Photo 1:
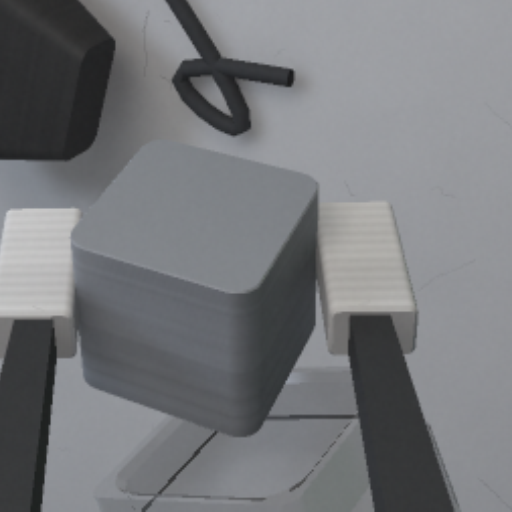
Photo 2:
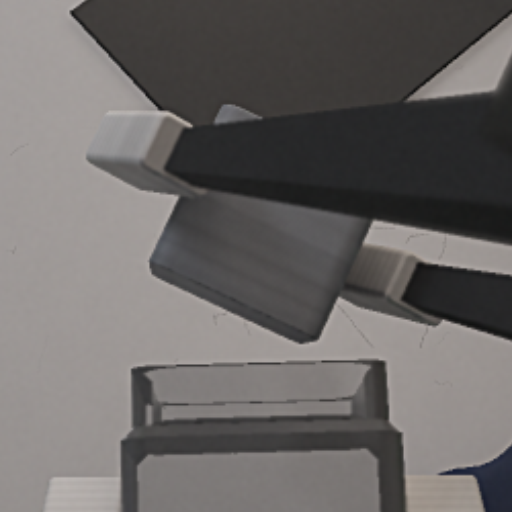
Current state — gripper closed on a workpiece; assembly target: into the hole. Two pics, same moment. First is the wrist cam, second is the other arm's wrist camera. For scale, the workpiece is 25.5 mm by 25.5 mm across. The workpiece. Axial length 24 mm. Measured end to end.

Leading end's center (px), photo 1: (201, 349)
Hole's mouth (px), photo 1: (246, 429)
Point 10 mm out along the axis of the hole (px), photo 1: (221, 363)
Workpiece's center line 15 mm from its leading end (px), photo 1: (198, 264)
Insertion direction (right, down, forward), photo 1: [0.35, 0.93, 0.11]
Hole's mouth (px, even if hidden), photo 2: (256, 384)
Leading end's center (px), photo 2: (229, 305)
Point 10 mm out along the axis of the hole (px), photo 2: (253, 315)
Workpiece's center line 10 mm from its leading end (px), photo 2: (258, 243)
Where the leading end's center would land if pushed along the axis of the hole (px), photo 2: (232, 386)
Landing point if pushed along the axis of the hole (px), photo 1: (230, 425)
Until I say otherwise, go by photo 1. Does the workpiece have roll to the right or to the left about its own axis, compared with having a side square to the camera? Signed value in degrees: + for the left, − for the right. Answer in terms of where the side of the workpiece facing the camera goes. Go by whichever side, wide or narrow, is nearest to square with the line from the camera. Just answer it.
25
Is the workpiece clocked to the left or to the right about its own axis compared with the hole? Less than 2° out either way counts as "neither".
Right
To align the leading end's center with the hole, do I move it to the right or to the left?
Right
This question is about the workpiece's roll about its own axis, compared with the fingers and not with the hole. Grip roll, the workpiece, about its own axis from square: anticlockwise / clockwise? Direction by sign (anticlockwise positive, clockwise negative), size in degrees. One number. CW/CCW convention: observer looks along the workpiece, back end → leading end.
-25
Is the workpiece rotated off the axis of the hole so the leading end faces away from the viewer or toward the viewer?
Away
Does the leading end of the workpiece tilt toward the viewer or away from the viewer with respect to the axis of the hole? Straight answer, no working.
Away
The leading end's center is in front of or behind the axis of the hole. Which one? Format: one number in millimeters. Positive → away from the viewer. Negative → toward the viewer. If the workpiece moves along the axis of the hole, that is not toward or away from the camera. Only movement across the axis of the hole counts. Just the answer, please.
3.0
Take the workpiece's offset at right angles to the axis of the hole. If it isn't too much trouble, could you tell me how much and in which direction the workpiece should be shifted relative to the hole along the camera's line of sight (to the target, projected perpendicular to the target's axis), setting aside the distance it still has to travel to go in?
3.0 mm toward the camera
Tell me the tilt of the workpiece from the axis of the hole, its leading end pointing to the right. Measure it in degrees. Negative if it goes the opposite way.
-14
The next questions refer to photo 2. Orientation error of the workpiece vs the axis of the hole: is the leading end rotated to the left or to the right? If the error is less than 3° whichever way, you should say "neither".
Left
